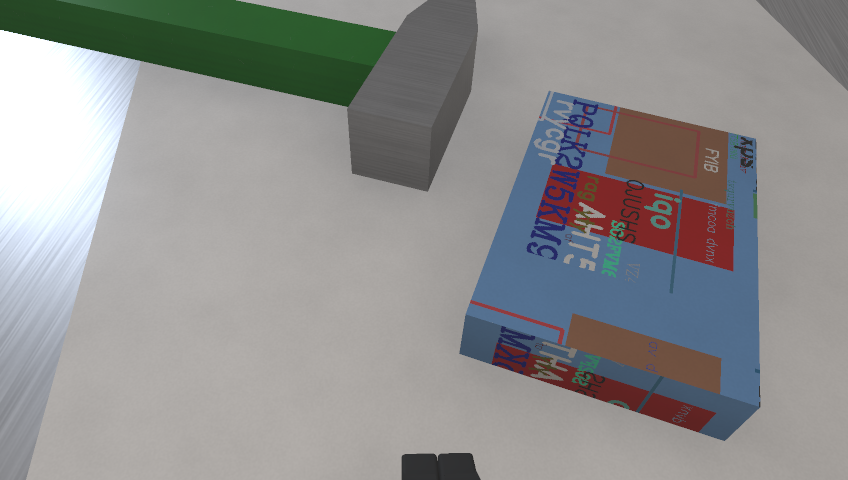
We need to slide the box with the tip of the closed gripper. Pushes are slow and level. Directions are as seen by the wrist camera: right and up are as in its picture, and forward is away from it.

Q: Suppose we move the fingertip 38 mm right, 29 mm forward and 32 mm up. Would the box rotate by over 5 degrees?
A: No
